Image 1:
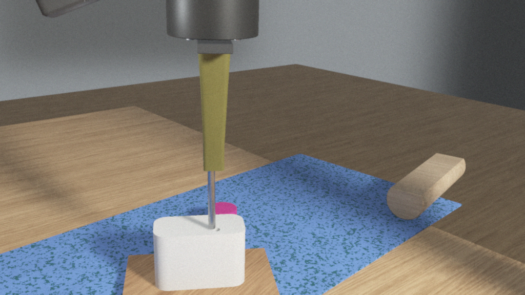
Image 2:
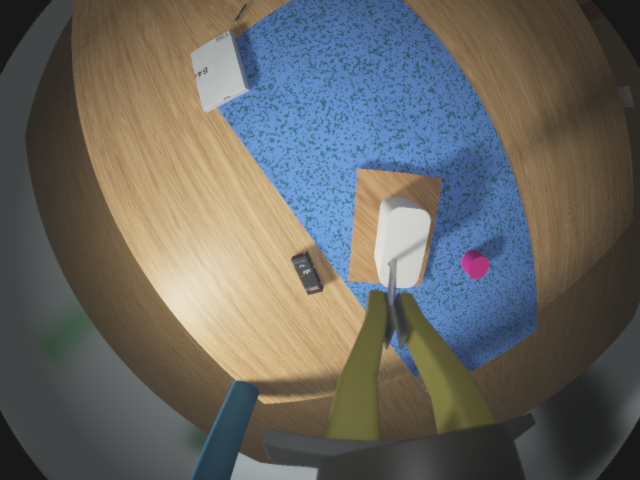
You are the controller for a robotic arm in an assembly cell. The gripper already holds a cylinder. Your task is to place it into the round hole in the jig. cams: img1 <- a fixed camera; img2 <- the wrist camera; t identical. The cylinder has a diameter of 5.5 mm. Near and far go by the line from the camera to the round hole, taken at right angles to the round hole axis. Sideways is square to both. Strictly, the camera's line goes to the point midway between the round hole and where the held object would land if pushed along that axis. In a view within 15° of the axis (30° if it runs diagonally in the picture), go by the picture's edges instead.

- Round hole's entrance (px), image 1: (216, 229)
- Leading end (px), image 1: (211, 227)
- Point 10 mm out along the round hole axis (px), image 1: (216, 217)
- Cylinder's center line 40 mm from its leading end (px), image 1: (211, 183)
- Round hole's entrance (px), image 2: (391, 263)
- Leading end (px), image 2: (393, 261)
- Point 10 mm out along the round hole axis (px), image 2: (393, 269)
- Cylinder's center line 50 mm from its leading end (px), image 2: (391, 293)
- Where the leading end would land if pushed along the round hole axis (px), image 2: (393, 260)
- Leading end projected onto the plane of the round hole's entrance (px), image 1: (211, 229)
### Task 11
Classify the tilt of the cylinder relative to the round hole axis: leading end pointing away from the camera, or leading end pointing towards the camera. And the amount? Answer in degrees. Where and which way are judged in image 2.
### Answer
Away, 6 degrees
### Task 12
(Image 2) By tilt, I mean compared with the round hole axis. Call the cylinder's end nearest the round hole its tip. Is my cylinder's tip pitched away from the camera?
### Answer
Yes.
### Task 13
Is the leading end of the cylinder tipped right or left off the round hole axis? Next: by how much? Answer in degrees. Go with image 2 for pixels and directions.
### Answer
Right, 9 degrees
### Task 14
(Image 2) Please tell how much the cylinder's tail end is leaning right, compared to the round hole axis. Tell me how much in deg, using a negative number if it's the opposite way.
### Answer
-9
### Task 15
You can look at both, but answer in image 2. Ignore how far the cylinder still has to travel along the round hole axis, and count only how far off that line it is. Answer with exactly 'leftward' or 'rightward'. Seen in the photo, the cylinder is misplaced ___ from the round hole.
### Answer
rightward
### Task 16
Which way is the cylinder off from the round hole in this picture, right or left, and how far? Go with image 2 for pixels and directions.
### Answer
Right, 2 mm
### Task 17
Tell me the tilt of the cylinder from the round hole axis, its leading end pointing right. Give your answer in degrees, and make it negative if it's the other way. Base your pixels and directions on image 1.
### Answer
0
